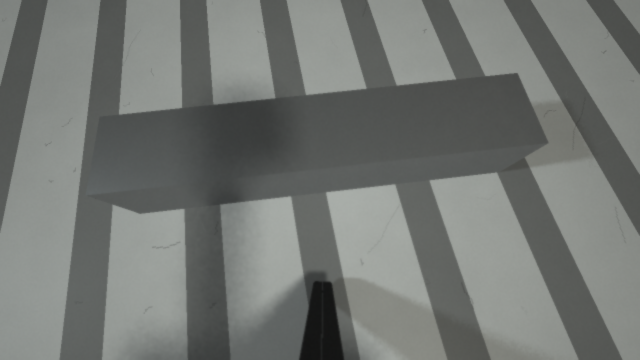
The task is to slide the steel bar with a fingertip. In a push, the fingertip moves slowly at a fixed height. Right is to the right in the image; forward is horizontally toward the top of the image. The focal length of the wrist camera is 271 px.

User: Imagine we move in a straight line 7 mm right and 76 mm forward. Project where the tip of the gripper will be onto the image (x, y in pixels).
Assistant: [336, 127]

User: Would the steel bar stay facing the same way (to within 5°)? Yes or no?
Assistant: No
